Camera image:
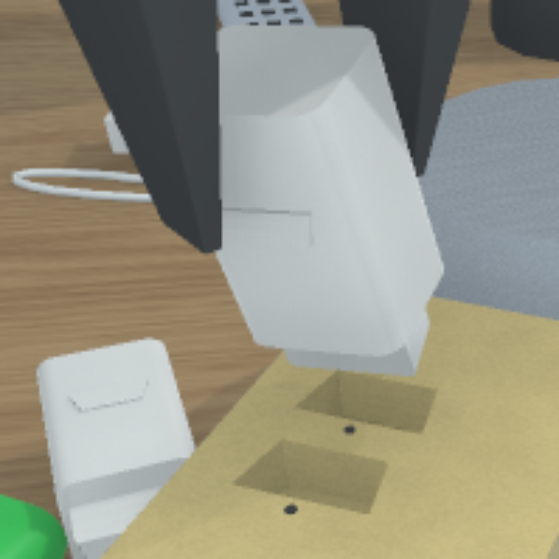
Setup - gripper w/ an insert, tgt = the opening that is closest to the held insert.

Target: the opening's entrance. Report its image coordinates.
(372, 399)
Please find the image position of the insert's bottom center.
(367, 347)
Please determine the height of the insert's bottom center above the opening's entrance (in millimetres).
10.3
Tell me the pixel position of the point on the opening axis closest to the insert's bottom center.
(368, 353)
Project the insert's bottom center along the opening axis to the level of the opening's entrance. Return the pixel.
(371, 393)
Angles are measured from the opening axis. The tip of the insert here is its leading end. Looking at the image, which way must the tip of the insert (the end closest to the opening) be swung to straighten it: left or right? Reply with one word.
left
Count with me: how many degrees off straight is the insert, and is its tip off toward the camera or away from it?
5.3 degrees, away from the camera.
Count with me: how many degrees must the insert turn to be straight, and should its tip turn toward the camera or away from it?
5.3 degrees, toward the camera.
